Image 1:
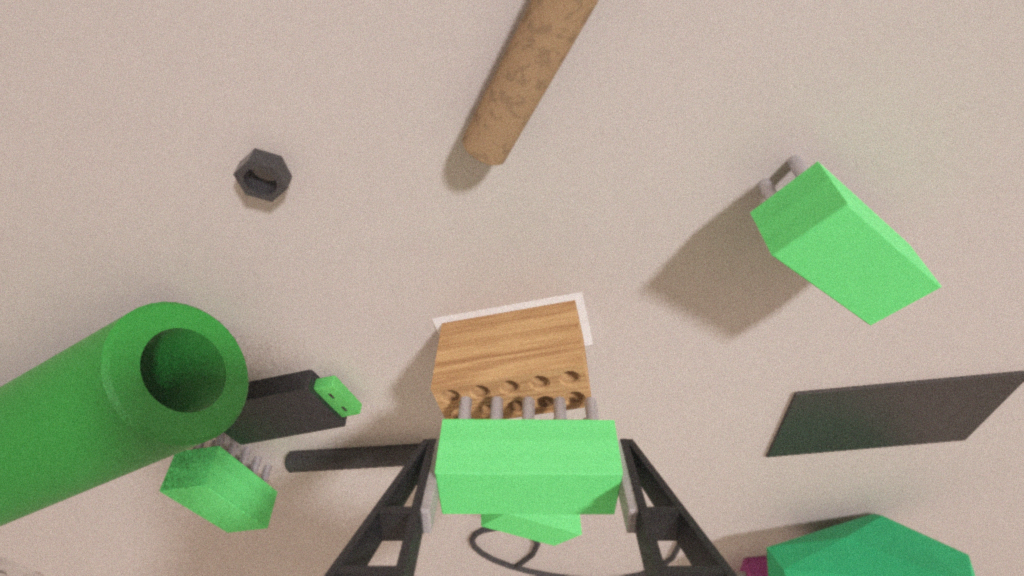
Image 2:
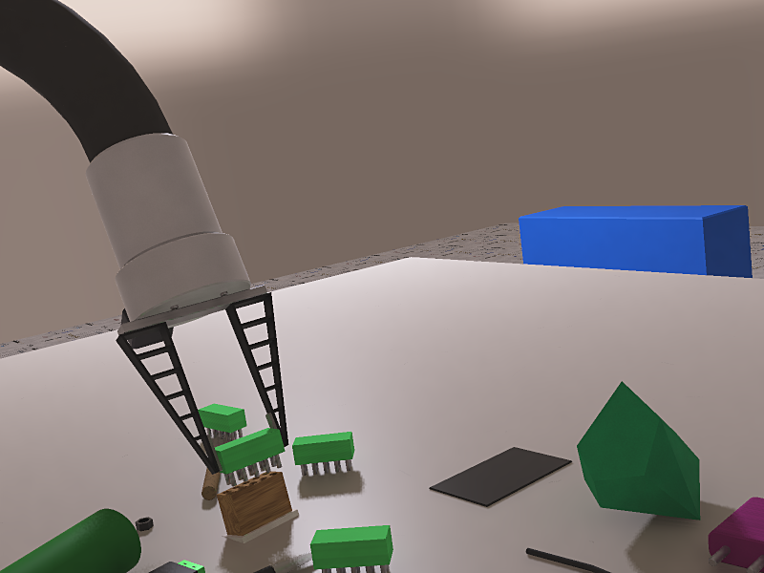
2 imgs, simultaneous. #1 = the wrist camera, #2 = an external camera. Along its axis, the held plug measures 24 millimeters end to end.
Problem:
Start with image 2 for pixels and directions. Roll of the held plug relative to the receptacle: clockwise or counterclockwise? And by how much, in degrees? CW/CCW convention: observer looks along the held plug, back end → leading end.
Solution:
clockwise, 13°

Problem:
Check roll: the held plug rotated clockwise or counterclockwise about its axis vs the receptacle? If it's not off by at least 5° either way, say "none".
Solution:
clockwise

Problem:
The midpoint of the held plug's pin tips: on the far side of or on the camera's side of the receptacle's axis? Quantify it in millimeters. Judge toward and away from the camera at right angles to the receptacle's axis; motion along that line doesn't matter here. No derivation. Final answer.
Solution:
far side, 0.4 mm

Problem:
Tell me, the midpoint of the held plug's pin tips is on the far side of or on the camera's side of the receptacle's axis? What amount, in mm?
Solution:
far side, 0.4 mm

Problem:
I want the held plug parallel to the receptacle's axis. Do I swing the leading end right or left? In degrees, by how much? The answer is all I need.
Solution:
0°

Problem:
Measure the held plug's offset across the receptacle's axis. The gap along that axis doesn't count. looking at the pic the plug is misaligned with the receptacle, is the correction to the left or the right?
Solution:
to the left

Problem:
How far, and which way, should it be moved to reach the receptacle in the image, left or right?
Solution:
4.2 mm left

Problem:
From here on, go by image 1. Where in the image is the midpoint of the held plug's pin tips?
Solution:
(528, 410)

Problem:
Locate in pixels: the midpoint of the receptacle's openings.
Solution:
(512, 397)

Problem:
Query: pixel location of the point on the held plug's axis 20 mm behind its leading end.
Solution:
(528, 479)

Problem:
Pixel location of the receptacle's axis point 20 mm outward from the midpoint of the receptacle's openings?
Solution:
(511, 463)

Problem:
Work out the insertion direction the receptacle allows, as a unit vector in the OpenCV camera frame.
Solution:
[0.00, -0.61, 0.79]

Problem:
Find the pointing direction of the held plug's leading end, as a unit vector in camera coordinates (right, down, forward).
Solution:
[0.01, -0.62, 0.79]

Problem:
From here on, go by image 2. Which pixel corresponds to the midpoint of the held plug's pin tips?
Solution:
(254, 475)

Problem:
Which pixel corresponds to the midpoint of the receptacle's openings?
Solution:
(249, 482)

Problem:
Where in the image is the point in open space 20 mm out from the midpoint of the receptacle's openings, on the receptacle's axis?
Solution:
(241, 452)

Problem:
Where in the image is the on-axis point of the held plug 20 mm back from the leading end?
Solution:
(246, 445)

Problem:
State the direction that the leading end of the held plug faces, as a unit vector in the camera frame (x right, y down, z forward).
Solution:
[0.25, 0.97, 0.07]

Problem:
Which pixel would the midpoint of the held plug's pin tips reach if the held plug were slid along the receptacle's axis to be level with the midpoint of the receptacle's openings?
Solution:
(256, 480)

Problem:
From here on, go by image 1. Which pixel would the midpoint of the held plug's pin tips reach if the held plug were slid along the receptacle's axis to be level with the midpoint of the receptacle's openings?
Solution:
(527, 400)
